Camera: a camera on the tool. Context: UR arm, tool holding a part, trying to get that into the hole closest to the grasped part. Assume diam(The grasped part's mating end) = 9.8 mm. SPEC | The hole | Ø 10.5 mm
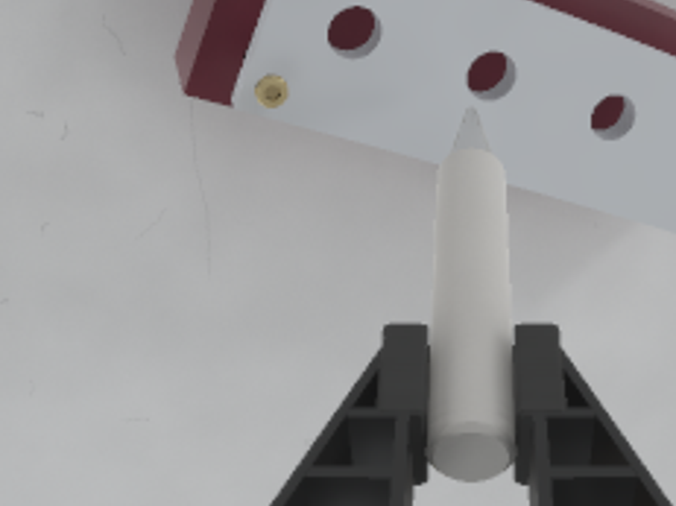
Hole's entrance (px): (491, 76)
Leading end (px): (471, 110)
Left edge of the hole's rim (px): (466, 79)
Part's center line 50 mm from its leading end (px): (471, 278)
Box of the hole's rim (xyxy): [466, 51, 516, 101]
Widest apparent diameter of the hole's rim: 53 px
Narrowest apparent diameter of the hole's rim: 47 px
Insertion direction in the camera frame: [-0.31, -0.52, 0.80]
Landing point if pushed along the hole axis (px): (455, 93)
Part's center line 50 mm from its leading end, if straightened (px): (573, 225)
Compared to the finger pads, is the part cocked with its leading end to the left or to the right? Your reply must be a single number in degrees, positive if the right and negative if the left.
0.0
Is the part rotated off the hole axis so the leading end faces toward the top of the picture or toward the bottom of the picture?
Up
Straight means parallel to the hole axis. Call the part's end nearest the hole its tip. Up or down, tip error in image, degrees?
Up 9.5°
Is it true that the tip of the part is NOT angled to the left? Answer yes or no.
yes
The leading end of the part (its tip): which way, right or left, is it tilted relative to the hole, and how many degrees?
Right, 17.8°
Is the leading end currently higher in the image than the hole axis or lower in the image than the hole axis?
Lower
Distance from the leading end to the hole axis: 8.0 mm
